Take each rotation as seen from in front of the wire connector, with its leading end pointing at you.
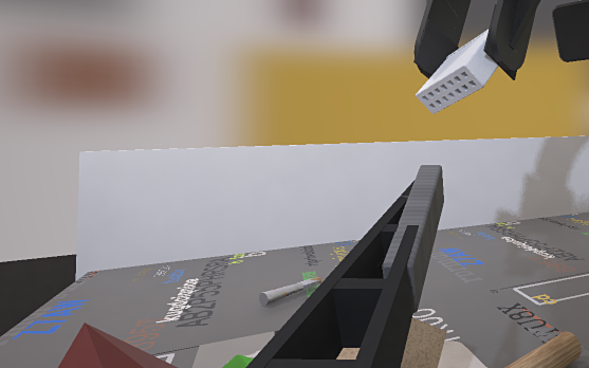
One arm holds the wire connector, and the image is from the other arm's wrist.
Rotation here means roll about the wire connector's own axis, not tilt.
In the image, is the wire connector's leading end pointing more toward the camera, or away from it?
toward
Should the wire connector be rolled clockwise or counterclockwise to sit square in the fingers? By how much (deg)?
19° clockwise
